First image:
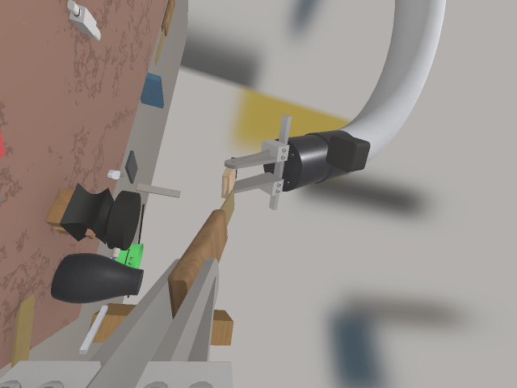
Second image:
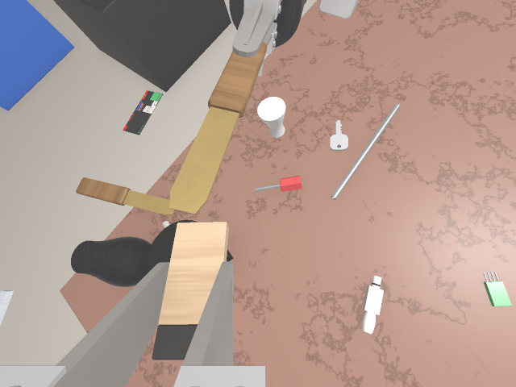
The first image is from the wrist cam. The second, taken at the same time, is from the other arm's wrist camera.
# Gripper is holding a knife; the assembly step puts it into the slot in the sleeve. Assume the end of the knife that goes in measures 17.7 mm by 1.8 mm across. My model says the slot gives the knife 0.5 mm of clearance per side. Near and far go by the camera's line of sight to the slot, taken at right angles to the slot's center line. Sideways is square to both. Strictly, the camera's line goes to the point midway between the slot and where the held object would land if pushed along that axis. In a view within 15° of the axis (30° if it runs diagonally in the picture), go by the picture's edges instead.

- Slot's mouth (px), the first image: [225, 187]
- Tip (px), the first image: [233, 198]
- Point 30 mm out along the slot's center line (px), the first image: [218, 203]
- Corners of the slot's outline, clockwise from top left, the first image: [224, 177], [227, 178], [226, 196], [223, 196]
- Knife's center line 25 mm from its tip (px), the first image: [229, 205]
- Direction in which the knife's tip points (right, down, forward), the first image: [0.03, -0.24, 0.97]
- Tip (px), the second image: [182, 211]
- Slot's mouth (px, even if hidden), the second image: [203, 224]
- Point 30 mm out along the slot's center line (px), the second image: [210, 174]
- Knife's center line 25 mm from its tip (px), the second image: [200, 168]
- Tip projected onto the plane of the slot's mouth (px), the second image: [181, 217]
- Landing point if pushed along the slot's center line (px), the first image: [234, 196]
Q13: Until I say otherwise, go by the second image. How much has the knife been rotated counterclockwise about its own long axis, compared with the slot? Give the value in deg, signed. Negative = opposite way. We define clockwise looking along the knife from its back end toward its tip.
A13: 8.0
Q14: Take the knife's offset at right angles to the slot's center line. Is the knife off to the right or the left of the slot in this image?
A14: The left
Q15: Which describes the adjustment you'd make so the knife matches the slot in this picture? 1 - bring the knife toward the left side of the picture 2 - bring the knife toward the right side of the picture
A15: 2
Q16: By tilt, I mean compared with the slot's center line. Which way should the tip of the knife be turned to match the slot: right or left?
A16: Right
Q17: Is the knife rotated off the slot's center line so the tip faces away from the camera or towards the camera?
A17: Away
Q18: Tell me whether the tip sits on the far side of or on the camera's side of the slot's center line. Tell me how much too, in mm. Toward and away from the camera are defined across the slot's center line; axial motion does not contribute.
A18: Camera's side, 5.4 mm
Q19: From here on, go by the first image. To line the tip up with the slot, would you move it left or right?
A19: Left
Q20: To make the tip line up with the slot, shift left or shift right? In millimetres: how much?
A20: Left, 10.3 mm
